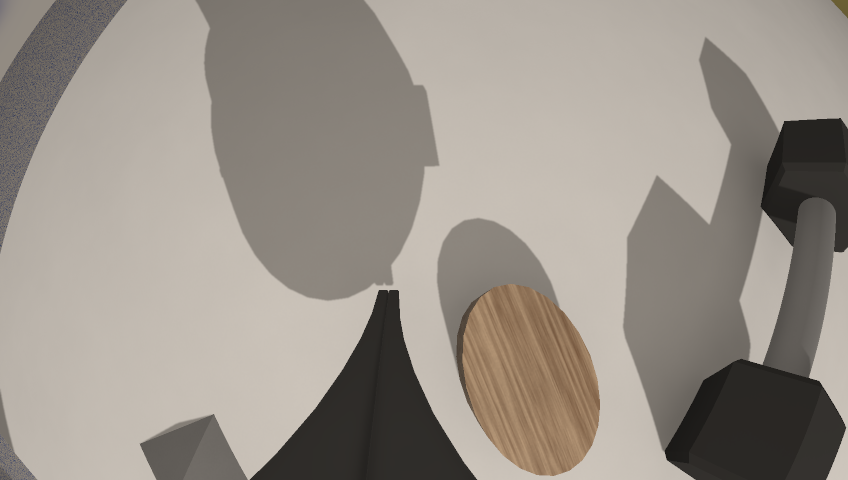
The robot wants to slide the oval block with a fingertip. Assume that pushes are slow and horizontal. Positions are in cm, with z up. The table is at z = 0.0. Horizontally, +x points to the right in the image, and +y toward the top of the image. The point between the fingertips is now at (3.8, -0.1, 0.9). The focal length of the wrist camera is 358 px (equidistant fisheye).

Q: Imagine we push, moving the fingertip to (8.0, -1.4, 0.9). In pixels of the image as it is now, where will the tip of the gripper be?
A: (518, 338)

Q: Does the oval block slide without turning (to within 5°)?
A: No

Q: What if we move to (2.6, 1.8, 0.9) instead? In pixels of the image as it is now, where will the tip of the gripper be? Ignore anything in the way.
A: (355, 244)
